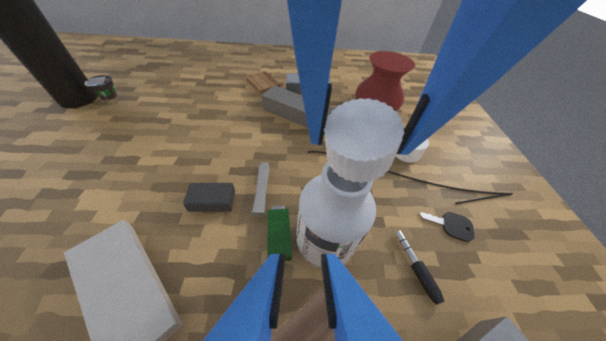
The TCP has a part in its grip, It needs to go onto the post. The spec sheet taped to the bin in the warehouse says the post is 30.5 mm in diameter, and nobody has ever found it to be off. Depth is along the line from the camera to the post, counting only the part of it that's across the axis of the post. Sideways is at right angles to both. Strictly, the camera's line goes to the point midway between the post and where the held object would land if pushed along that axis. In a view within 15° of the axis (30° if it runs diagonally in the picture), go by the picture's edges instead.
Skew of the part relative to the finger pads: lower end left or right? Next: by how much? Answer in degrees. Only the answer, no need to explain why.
right, 11 degrees

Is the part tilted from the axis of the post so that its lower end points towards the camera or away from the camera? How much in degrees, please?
away, 16 degrees

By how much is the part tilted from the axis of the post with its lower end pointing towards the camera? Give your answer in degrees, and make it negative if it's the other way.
-16

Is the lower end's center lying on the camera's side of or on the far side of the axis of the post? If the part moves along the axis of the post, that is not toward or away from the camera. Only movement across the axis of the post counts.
far side

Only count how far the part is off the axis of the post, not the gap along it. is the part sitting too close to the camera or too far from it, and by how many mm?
too far from the camera, 2.9 mm

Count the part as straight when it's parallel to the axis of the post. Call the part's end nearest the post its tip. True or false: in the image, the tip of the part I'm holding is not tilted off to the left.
True

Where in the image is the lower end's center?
[359, 153]

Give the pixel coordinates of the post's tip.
[347, 174]

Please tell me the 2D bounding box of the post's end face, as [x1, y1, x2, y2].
[323, 157, 371, 195]

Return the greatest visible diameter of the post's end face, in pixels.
50 px

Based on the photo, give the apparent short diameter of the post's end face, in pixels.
37 px

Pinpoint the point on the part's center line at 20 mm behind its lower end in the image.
[362, 130]

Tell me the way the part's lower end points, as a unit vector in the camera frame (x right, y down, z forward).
[0.15, 0.45, 0.88]

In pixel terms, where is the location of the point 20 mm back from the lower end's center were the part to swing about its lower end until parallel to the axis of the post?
[369, 123]

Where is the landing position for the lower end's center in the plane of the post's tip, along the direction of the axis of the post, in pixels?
[352, 172]
